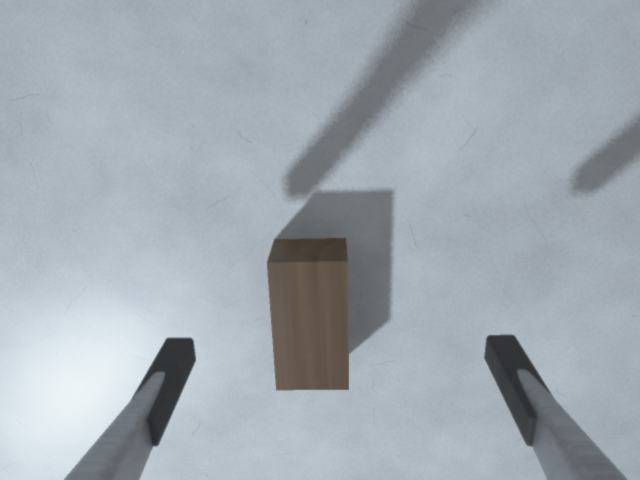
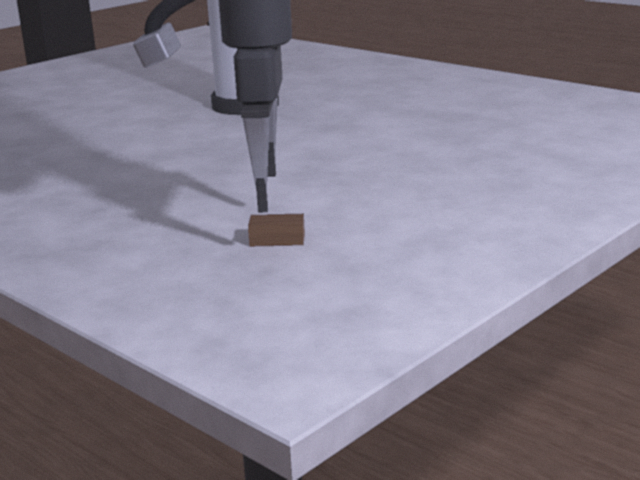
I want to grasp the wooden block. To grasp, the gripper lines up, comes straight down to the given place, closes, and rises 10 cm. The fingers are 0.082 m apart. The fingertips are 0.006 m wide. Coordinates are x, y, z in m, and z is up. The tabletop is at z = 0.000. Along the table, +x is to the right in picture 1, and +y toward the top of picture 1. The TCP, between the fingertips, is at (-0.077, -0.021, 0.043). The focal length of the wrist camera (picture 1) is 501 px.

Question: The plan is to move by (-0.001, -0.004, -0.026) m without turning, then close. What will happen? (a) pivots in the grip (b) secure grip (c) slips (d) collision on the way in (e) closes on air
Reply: b

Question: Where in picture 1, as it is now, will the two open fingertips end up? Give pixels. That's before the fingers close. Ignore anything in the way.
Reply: (211, 315) and (457, 313)
